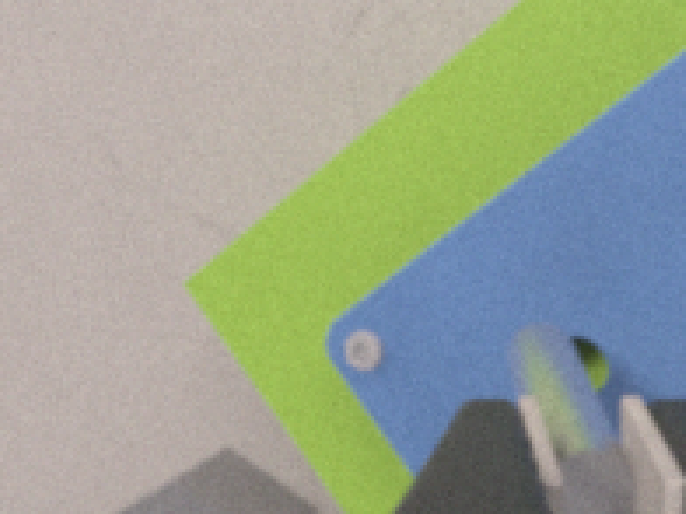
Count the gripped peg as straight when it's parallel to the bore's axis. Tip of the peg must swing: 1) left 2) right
2
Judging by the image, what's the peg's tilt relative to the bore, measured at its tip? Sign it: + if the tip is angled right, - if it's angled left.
-22°
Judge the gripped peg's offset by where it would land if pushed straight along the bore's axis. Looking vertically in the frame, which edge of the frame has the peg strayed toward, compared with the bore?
The top edge
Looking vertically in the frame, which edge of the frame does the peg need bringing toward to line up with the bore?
The bottom edge
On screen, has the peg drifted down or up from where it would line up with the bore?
Up
